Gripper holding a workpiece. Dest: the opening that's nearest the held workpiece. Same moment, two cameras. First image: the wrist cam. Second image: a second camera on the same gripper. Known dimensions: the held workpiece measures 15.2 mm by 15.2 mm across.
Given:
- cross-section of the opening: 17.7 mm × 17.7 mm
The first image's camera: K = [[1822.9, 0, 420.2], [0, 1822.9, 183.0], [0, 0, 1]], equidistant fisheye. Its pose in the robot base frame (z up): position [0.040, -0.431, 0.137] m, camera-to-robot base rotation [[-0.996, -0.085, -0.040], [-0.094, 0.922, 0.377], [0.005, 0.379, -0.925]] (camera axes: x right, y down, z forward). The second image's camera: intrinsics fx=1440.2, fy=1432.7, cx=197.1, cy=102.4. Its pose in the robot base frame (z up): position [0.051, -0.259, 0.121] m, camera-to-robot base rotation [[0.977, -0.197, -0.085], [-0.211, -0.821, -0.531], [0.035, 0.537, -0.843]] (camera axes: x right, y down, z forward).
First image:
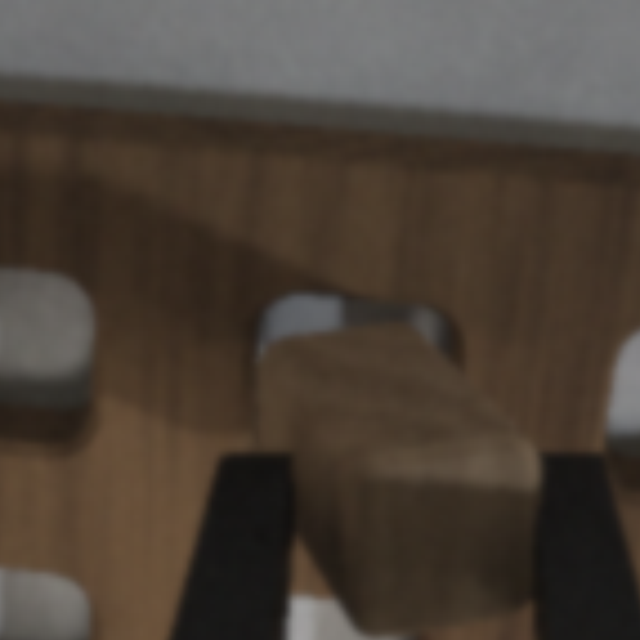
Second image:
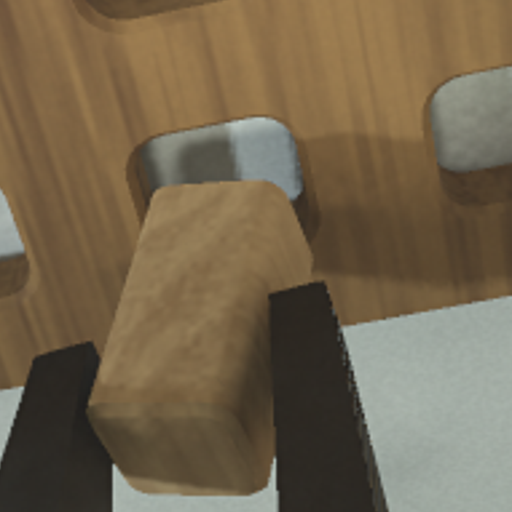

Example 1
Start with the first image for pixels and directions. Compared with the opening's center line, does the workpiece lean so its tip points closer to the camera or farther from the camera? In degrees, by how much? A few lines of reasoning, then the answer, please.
Tip at (341, 407)
20 mm back along its center line: (409, 495)
If it were straight, that would be at (333, 532)
The difference has a component of 34.3 px closer to the camera
At about 10.8 px/mm, that's 34.3 / 10.8 = 3.2 mm
Its tail end leans asin(3.2 / 20) = 9° that way, so its tip points farther from the camera
Final answer: 9 degrees farther
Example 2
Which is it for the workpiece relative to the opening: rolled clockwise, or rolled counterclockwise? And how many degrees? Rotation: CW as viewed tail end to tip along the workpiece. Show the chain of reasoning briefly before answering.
Across its tip, its midline runs from (267, 416) to (414, 397)
Matched to the opening, that would run from (267, 410) to (414, 404)
So it's rolled about 5° counterclockwise
Final answer: 5 degrees counterclockwise
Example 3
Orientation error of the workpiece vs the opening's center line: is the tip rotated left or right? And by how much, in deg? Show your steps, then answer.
Tip at (341, 407)
20 mm back along its center line: (409, 495)
If it were straight, that would be at (333, 532)
The difference has a component of 73.8 px right
At about 12.9 px/mm, that's 73.8 / 12.9 = 5.7 mm
Its tail end leans asin(5.7 / 20) = 17° that way, so its tip points left
Final answer: 17 degrees left
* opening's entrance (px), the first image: (351, 393)
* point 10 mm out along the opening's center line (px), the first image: (347, 450)
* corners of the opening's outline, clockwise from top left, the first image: (258, 296), (459, 313), (439, 484), (247, 469)
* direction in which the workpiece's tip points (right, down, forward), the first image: [-0.30, -0.23, 0.93]
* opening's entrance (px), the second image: (224, 197)
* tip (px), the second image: (234, 223)
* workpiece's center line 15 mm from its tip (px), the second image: (206, 336)
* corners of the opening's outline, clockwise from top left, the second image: (126, 148), (289, 116), (317, 243), (163, 272)
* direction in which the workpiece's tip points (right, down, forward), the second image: [0.21, -0.70, 0.69]
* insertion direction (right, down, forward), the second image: [-0.04, -0.54, 0.84]
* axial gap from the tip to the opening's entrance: 4.1 mm
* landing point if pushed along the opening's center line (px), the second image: (232, 201)
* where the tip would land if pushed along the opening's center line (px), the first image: (343, 385)
